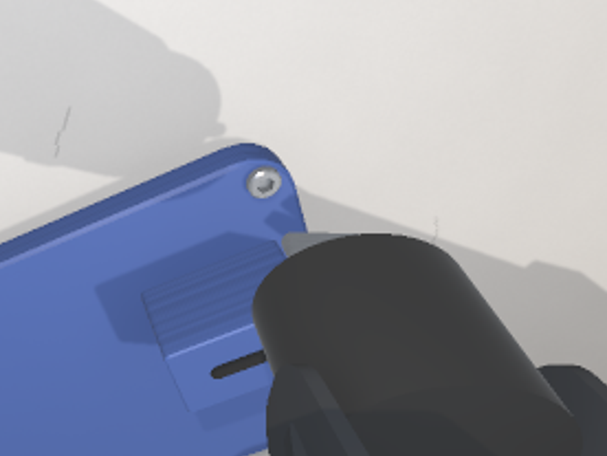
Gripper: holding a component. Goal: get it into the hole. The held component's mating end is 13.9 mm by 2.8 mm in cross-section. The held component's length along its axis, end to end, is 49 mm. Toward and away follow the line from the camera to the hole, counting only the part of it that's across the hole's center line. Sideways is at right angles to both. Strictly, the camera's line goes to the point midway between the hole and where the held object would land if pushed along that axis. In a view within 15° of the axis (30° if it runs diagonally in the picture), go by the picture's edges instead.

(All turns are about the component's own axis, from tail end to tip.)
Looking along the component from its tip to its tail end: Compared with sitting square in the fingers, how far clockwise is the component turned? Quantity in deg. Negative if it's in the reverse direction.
0
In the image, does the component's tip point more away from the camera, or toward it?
Away
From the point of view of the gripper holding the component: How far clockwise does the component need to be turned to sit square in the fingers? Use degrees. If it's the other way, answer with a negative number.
0
